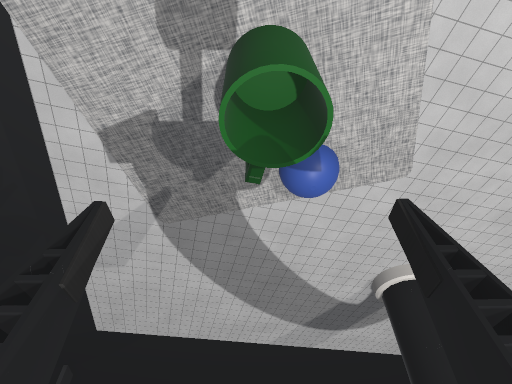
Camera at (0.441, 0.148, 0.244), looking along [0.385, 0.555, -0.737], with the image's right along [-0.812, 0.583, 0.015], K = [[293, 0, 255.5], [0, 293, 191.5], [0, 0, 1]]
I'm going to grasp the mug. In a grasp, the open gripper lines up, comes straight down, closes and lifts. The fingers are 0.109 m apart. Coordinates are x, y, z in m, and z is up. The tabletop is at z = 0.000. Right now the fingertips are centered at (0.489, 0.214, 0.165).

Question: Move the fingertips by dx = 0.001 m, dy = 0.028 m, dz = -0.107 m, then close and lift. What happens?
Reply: It's held firmly, and lifts cleanly.
